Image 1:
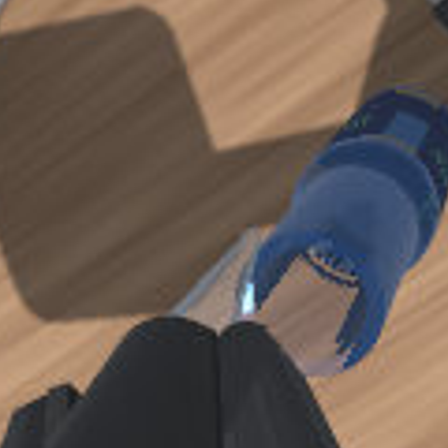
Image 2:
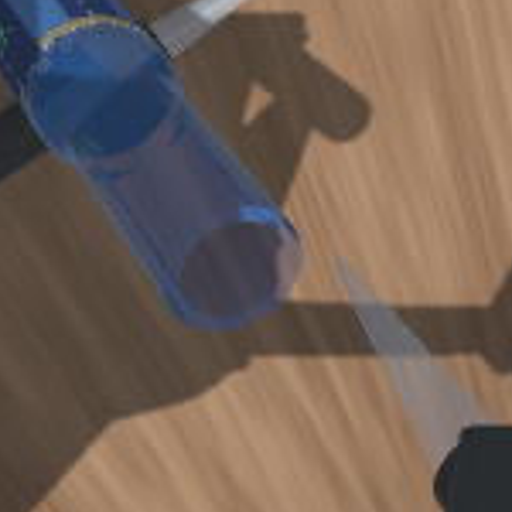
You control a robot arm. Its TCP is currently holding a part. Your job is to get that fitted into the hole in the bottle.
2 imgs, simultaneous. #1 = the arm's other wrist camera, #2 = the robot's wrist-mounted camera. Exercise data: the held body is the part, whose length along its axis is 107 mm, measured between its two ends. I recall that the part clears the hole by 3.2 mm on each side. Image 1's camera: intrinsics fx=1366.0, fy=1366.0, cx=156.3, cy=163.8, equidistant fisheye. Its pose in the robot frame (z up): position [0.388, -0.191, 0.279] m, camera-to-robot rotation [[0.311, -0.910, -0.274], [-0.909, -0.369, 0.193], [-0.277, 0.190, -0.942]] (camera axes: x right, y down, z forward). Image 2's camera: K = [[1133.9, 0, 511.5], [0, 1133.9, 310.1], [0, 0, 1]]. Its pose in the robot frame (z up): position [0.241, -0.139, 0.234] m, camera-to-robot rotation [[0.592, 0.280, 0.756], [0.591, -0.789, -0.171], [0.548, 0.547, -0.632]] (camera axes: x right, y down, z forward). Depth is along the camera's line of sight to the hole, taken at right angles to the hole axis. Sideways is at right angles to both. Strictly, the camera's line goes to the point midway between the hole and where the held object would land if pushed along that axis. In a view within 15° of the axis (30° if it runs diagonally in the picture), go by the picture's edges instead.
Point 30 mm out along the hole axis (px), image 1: (260, 387)

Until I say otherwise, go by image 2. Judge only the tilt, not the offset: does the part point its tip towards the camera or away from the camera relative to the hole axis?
Away

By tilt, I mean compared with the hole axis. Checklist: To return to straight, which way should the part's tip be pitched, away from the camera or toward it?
The tip should be pitched 2° toward the camera.

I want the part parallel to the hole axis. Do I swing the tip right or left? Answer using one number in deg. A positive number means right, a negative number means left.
-4

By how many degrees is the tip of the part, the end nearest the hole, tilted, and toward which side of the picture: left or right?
4° to the right
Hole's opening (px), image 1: (309, 305)
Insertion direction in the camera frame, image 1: [0.28, -0.19, 0.94]
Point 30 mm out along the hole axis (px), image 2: (337, 406)
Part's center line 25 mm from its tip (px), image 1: (212, 309)
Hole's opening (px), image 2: (235, 270)
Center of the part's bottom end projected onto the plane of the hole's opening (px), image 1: (266, 221)
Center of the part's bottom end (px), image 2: (338, 261)
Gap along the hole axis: 6.4 mm
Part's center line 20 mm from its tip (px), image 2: (399, 351)
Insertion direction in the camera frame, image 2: [-0.55, -0.55, 0.63]
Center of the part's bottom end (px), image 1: (255, 233)
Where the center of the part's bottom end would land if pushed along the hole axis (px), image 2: (316, 237)

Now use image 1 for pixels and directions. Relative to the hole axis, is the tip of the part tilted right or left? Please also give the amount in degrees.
2 degrees left
